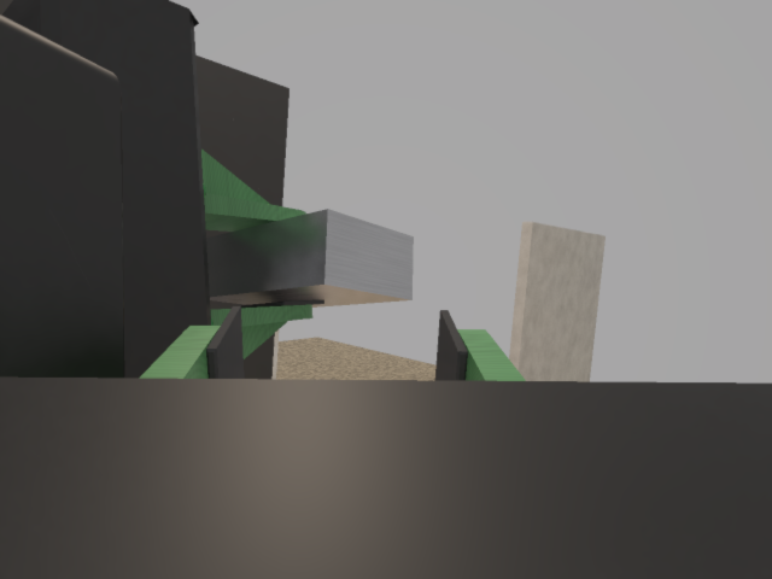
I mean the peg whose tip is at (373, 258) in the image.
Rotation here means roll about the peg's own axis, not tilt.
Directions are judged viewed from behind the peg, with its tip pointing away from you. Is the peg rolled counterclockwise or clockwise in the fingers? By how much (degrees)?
counterclockwise, 8°
